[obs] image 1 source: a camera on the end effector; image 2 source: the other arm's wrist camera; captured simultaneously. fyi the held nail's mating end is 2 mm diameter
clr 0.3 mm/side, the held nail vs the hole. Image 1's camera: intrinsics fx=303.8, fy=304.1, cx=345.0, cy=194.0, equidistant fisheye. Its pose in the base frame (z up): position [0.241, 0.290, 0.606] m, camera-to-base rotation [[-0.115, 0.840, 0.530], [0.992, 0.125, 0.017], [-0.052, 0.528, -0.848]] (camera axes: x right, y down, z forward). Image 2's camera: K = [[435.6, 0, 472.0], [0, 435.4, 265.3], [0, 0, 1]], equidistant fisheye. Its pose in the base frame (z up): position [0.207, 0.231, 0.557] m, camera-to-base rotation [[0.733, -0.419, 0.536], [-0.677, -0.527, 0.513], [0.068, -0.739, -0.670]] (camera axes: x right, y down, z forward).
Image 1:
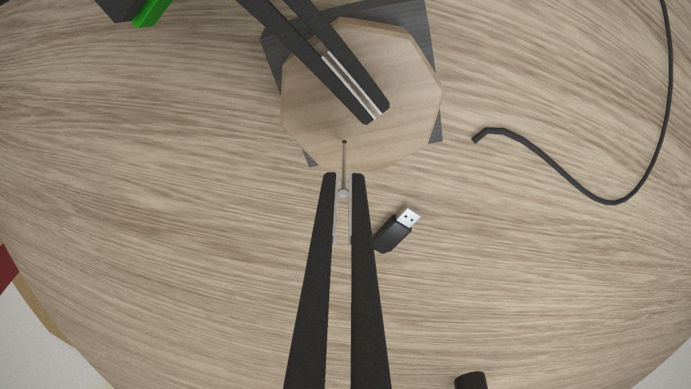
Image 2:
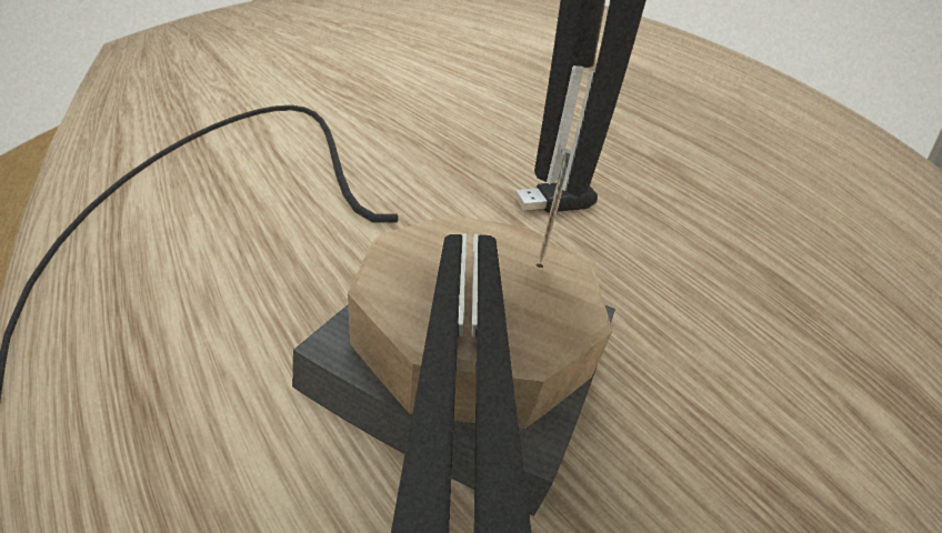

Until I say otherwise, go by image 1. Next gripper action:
It's lined up and straight, so push it straight in.

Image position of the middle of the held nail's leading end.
[344, 142]

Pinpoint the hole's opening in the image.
[344, 141]

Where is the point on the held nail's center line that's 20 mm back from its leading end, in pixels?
[343, 166]

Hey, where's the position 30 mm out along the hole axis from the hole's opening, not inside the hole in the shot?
[343, 178]

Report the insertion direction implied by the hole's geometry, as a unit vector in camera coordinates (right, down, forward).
[0.01, -0.66, 0.75]

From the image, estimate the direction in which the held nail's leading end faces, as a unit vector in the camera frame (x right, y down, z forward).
[0.01, -0.66, 0.75]

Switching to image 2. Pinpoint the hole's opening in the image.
[539, 265]

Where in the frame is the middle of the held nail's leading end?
[540, 262]

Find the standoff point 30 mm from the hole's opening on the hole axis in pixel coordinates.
[561, 181]

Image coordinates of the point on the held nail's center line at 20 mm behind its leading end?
[554, 207]

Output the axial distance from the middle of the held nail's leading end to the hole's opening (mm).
1.4

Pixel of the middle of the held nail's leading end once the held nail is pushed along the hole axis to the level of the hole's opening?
[539, 265]

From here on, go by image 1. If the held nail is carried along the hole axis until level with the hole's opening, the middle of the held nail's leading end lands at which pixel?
[344, 141]
